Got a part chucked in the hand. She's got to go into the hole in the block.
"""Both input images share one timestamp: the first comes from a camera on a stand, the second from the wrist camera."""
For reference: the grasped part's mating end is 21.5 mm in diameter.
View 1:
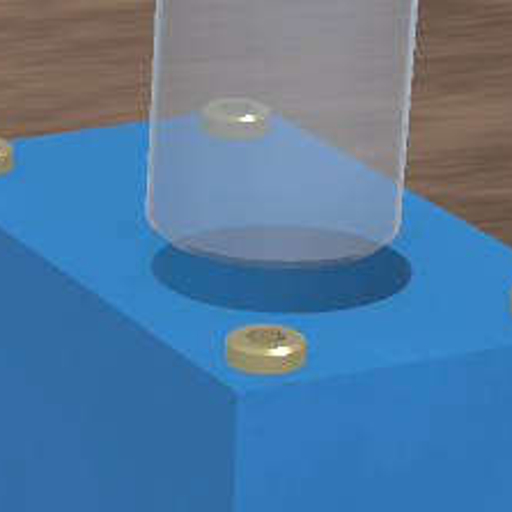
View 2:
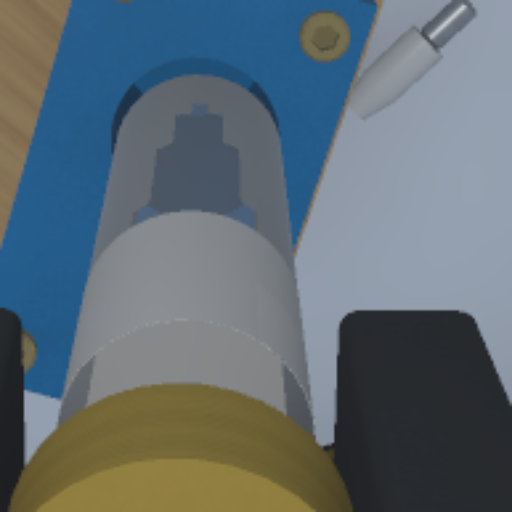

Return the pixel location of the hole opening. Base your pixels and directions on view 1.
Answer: (281, 268)
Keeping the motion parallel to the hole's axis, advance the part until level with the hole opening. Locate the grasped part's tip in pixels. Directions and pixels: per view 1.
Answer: (270, 266)
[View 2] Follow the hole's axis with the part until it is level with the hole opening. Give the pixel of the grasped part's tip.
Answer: (198, 146)
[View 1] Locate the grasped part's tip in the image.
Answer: (271, 229)
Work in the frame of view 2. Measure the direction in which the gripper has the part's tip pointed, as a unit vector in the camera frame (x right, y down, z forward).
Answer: [0.01, -0.32, 0.95]
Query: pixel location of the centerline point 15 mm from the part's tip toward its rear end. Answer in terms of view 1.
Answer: (282, 58)
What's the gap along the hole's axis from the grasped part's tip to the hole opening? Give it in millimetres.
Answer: 3 mm
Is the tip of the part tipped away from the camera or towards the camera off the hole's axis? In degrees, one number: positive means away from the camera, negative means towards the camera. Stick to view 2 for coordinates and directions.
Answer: 1
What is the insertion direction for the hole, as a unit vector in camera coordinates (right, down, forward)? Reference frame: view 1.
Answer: [0.00, 0.90, 0.43]
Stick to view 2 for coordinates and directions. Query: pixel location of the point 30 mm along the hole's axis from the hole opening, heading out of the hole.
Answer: (196, 213)
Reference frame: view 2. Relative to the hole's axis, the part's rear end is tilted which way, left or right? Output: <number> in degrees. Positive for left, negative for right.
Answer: 1
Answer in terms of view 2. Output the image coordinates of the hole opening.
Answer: (195, 139)
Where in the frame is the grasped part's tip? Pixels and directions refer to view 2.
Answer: (198, 153)
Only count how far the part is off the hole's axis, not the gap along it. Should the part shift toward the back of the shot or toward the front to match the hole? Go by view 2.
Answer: Toward the front
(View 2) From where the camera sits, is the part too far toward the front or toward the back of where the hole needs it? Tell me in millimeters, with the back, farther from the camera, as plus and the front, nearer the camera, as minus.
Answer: +1 mm
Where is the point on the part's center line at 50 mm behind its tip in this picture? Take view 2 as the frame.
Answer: (192, 288)
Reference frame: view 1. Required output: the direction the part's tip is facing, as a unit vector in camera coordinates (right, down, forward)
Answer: [-0.02, 0.90, 0.43]
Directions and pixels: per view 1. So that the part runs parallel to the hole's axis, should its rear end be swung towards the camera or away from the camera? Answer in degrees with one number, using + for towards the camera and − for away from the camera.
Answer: 0
